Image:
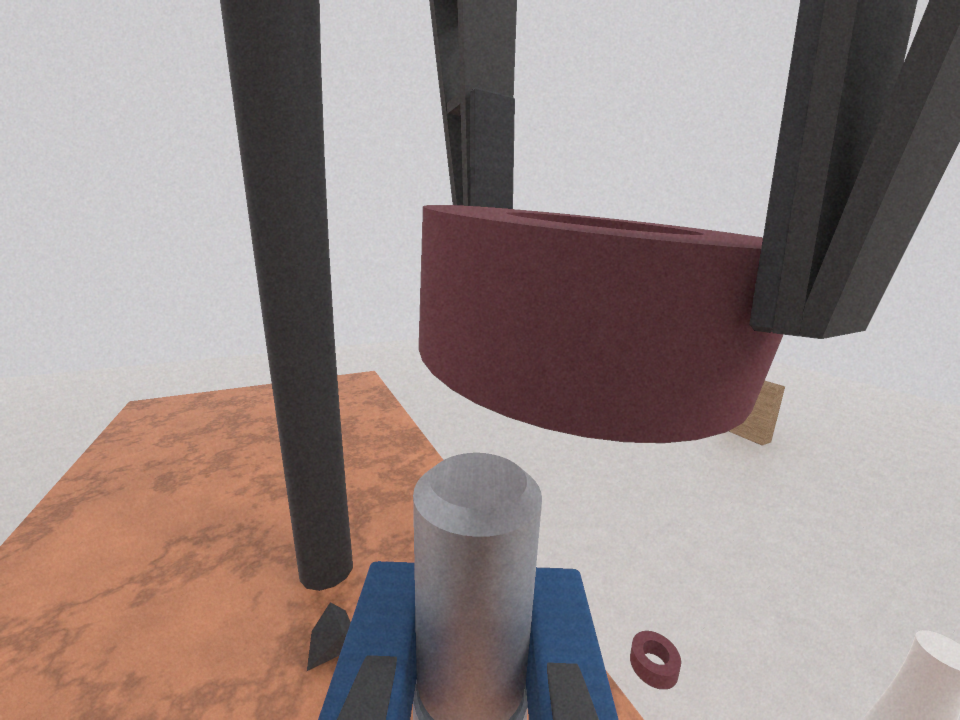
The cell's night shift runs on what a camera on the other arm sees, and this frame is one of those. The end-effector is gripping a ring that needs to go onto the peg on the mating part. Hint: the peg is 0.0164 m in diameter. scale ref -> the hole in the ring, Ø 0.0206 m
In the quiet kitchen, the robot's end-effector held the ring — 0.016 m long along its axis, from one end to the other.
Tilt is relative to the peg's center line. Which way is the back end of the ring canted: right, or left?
It's canted right.

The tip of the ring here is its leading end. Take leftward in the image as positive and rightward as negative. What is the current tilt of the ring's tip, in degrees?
4°

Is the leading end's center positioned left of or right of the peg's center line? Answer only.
Right

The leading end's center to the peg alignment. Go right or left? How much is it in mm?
Left, 11 mm

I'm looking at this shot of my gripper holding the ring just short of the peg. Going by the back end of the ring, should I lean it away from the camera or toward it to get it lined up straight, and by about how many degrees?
Away from the camera, 6°

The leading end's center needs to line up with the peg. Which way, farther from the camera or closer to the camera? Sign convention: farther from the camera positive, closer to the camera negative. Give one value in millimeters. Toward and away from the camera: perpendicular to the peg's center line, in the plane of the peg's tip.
-5

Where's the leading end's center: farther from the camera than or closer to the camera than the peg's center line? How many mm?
Farther, 5 mm

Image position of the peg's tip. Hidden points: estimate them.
(478, 477)

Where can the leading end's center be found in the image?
(573, 354)

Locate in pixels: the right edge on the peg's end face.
(527, 482)

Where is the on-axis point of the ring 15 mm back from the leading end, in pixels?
(598, 227)

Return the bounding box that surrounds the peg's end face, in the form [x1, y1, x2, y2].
[429, 452, 527, 508]

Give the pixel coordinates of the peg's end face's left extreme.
(431, 472)

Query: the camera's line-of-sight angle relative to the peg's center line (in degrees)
57°

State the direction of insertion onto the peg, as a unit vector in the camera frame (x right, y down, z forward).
[-0.03, 0.96, 0.29]

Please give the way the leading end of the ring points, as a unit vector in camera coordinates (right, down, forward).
[-0.09, 0.92, 0.39]

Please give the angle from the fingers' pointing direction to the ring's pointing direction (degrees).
11°

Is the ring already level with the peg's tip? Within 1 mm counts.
No

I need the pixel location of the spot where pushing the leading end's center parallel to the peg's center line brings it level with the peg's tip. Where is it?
(562, 465)
